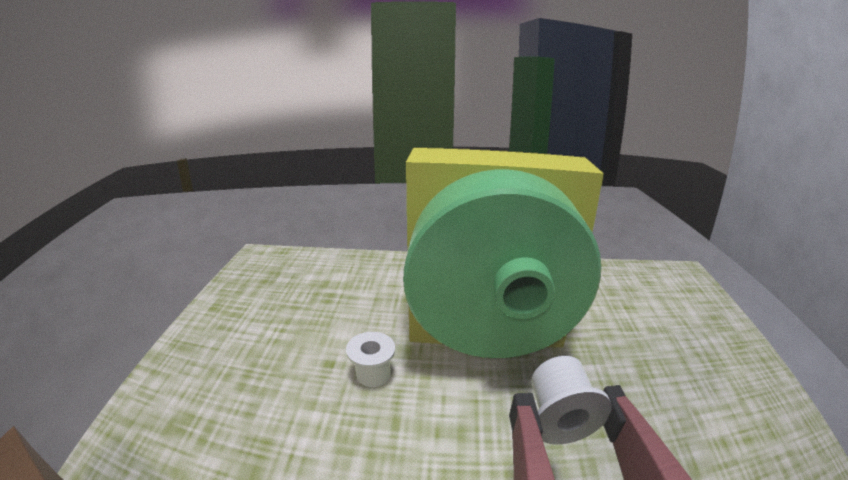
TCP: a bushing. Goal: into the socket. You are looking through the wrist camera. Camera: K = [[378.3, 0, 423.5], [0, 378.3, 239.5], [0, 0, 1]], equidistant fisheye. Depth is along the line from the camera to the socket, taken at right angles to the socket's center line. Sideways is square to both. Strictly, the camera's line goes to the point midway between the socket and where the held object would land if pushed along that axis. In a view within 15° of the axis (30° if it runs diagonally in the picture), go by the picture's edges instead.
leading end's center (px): (557, 376)
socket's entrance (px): (525, 295)
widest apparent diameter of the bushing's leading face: 54 px
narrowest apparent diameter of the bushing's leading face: 35 px
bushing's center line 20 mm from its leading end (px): (572, 418)
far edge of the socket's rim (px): (529, 312)
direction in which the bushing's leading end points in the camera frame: [0.02, -0.39, 0.92]
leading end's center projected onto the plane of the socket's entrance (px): (540, 306)
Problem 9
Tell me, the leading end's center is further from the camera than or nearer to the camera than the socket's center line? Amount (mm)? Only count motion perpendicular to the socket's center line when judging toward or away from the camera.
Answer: further, 7.9 mm
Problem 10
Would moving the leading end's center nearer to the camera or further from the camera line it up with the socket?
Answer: nearer
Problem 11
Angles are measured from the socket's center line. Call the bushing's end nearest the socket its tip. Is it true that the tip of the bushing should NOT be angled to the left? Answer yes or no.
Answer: yes
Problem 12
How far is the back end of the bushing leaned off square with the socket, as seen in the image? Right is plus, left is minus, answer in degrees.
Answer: 5.1°
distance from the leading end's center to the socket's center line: 9.3 mm
